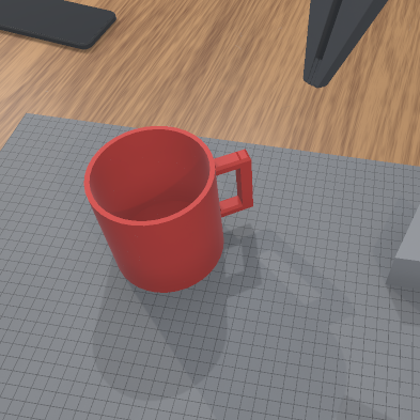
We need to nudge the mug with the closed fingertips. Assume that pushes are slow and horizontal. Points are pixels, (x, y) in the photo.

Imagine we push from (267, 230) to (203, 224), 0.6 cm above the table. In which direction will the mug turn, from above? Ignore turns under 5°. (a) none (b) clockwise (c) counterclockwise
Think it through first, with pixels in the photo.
In the photo, it goes mostly left.
The center of mass is at (170, 214). Projected to the push's height, it's at (176, 237).
The push's line passes above the center of mass.
Pushing left, above the center of mass, turns it counterclockwise.
Answer: c
